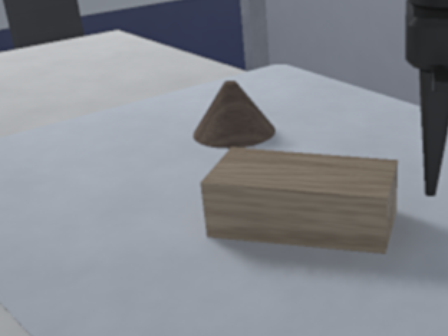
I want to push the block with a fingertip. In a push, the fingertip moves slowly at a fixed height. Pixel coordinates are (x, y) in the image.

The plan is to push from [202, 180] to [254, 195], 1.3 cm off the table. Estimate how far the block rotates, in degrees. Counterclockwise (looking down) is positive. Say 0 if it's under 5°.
0
